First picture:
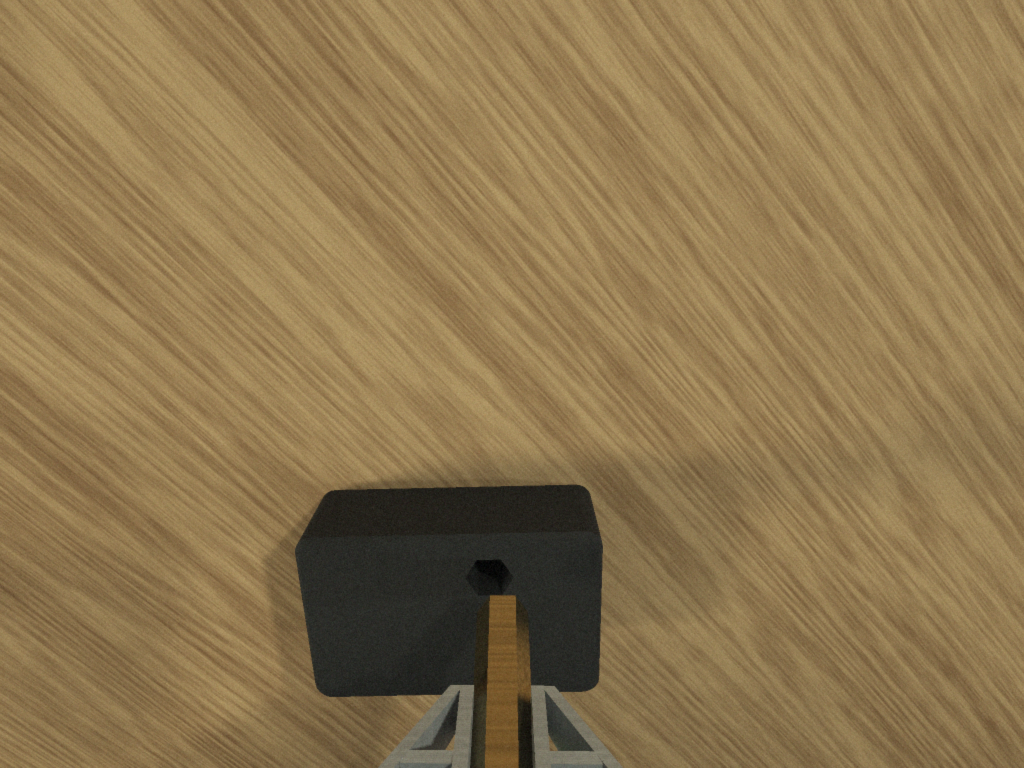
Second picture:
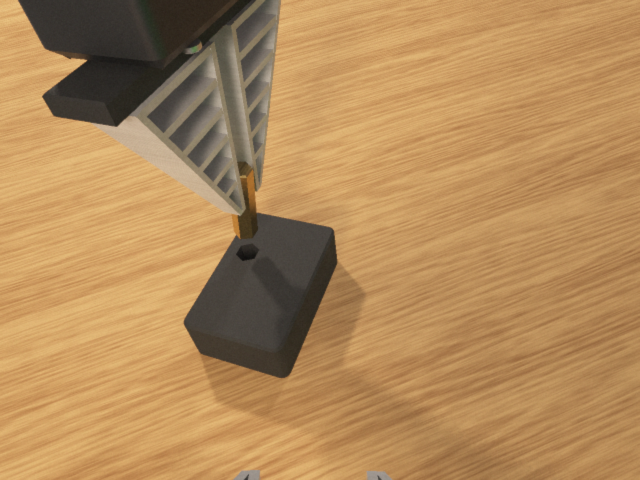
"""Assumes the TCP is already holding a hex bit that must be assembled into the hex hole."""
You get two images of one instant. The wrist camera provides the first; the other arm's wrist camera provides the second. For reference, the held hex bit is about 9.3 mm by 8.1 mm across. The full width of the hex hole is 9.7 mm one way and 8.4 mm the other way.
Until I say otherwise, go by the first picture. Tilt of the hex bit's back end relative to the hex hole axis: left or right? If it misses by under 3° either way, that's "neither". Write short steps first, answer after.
Leading end at (502, 609)
20 mm back along its center line: (502, 708)
If it were straight, that would be at (501, 694)
The difference has a component of 0.9 px right
At about 6.41 px/mm, that's 0.9 / 6.41 = 0.1 mm
Its back end leans asin(0.1 / 20) = 0° that way
Answer: neither
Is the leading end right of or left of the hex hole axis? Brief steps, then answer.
Leading end at (502, 609), hex hole at (489, 577)
Gap along the axis ≈ 9.4 mm
Pushed straight in, it lands at (503, 578)
Its miss has a component of 13.6 px right
Scale that way ≈ 5.04 px/mm
Offset = 13.6 / 5.04 = 2.7 mm
Answer: right
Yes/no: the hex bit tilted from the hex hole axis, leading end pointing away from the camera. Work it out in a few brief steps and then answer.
Leading end at (502, 609)
20 mm back along its center line: (502, 708)
If it were straight, that would be at (501, 694)
The difference has a component of 14.8 px away from the camera
At about 5.01 px/mm, that's 14.8 / 5.01 = 3.0 mm
Its back end leans asin(3.0 / 20) = 9° that way, so its leading end points toward the camera
Answer: no
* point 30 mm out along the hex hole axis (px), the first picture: (484, 697)
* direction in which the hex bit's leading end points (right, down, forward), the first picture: [-0.01, -0.47, 0.89]
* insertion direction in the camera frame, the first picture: [0.00, -0.33, 0.94]
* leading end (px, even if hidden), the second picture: (246, 231)
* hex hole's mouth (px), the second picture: (247, 252)
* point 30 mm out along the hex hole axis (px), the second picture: (230, 197)
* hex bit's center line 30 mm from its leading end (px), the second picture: (239, 175)
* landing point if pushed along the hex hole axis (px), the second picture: (250, 247)
